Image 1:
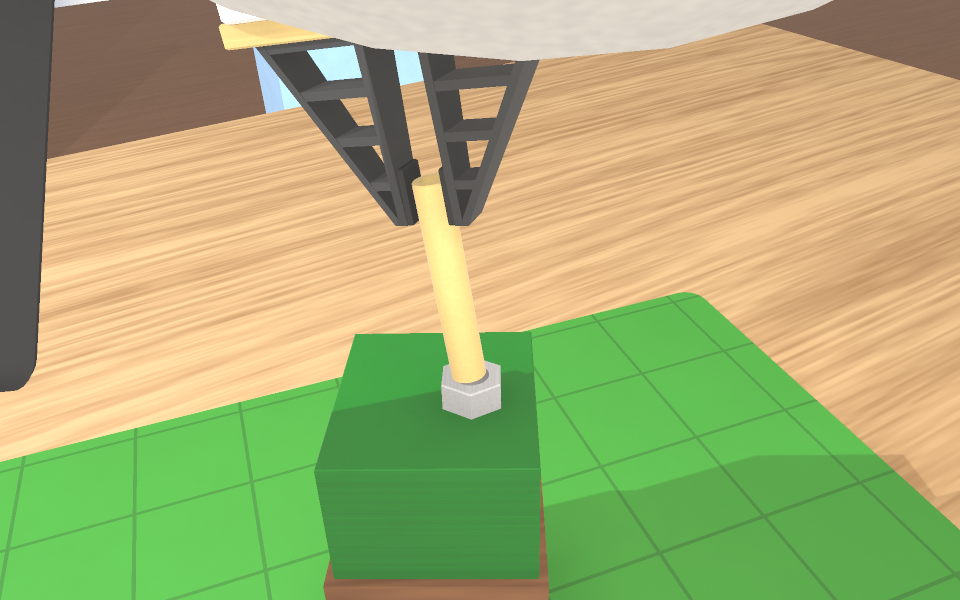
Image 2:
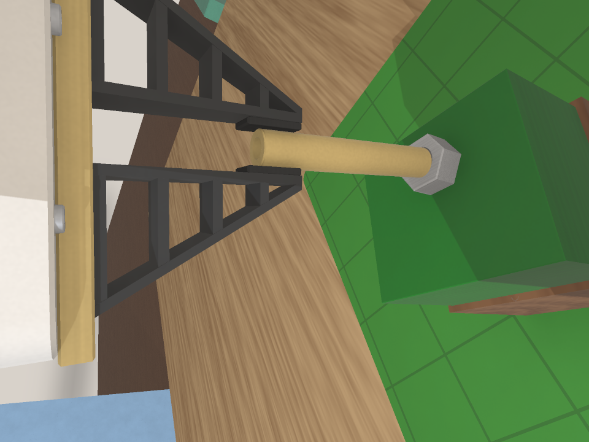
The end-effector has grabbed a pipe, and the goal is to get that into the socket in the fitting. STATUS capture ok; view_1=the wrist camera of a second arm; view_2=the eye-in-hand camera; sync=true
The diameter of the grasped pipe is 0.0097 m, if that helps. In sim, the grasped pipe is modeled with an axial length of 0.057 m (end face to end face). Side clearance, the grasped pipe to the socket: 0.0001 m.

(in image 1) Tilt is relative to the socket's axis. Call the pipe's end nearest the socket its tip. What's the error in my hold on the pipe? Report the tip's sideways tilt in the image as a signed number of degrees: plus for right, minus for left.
7.3°

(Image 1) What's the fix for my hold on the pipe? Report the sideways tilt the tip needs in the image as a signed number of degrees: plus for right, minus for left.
-7.3°

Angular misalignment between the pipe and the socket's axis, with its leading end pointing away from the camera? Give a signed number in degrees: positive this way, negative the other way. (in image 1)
-3.6

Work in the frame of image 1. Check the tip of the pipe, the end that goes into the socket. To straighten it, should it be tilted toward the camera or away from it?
Away from it
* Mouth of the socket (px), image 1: (471, 374)
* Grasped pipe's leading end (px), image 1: (469, 373)
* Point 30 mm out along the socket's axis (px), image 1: (467, 281)
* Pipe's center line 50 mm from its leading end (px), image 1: (435, 206)
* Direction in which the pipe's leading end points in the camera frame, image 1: [0.16, 0.88, 0.45]
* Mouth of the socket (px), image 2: (419, 162)
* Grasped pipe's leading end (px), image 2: (419, 162)
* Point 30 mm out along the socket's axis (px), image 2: (346, 140)
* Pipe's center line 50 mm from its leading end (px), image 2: (281, 150)
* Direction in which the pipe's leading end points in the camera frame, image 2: [0.87, -0.01, 0.50]
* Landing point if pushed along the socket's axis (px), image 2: (421, 163)
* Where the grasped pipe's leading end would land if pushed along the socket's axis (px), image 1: (469, 375)

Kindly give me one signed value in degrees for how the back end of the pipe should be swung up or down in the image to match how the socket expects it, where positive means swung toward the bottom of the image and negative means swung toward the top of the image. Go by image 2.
-7.9°
